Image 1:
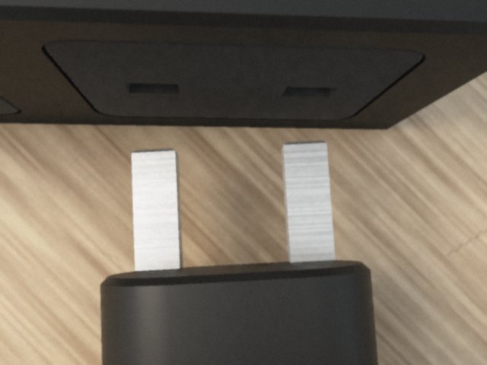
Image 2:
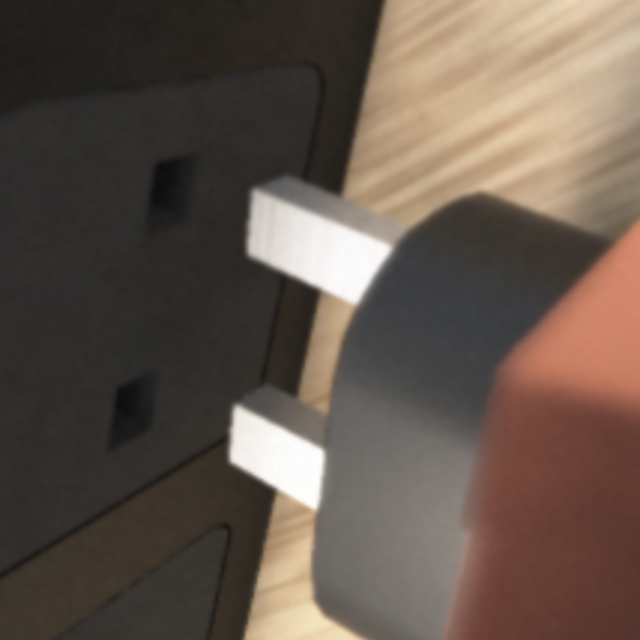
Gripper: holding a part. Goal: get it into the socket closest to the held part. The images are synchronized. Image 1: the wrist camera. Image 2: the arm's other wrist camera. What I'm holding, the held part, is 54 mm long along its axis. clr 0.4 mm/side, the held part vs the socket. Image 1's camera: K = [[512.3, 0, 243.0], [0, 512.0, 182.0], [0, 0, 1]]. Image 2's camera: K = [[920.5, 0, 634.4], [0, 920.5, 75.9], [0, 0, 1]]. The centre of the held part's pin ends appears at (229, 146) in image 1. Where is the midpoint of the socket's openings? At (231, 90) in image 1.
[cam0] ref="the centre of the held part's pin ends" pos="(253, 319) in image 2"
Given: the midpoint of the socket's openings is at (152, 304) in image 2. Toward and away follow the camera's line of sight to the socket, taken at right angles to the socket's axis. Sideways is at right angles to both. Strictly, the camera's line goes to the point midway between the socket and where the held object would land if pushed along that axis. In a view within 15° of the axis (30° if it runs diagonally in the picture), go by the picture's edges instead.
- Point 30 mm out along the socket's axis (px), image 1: (231, 307)
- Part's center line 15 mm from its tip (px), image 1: (234, 248)
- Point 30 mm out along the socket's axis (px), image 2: (425, 459)
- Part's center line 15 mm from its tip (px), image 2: (385, 383)
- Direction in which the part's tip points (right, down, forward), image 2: [-0.90, -0.28, 0.33]
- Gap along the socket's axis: 0.72 cm
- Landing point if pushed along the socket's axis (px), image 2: (196, 288)
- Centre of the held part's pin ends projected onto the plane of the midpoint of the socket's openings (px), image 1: (229, 99)
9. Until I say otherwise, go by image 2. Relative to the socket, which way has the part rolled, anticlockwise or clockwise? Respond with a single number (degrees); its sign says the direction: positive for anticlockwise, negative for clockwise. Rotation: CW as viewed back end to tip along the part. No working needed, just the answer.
+4.5
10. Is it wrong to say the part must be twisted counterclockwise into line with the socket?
Yes
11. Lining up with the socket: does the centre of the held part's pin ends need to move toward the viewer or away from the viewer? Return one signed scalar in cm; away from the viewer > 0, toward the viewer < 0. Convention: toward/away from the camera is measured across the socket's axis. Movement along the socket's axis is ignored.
-0.38
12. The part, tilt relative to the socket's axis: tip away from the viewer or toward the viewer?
Away
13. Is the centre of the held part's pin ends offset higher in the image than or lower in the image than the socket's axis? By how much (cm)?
0.30 cm higher
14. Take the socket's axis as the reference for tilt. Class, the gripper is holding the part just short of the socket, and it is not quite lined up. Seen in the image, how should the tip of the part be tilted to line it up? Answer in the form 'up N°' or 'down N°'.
up 2.1°
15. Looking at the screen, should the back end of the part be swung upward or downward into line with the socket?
downward
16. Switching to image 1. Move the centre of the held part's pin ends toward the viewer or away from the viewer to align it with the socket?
Toward
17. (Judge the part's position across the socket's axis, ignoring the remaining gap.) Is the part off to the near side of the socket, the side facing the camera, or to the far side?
far
